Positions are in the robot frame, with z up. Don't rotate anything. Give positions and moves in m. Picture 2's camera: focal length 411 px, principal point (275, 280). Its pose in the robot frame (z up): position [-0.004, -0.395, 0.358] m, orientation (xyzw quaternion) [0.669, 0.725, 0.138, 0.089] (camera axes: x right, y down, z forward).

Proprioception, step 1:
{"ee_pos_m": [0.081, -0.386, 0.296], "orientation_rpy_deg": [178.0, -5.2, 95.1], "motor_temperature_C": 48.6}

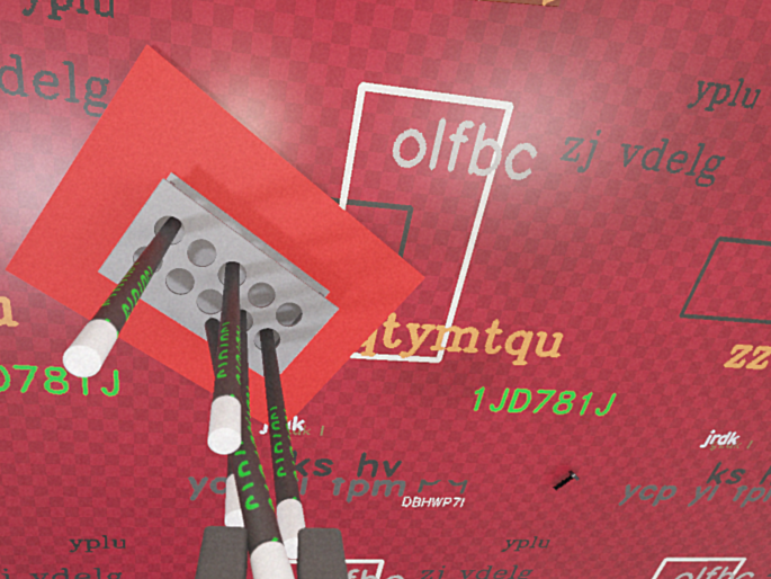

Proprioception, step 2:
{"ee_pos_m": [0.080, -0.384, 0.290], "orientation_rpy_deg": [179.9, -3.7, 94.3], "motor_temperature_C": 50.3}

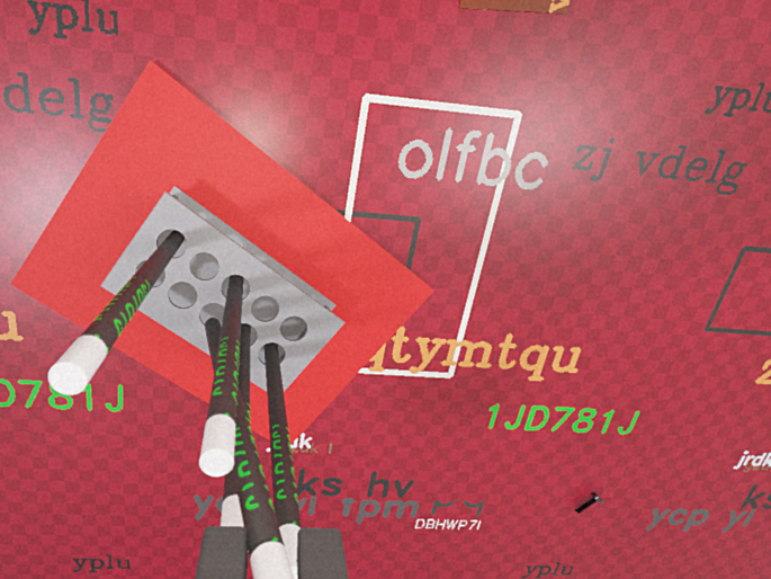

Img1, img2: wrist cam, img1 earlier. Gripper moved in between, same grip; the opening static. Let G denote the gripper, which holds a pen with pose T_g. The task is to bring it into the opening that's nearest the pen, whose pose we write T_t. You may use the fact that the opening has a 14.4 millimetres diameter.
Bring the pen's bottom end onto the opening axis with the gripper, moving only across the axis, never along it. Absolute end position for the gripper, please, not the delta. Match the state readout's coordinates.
[0.081, -0.383, 0.290]
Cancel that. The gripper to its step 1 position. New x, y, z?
[0.081, -0.386, 0.296]
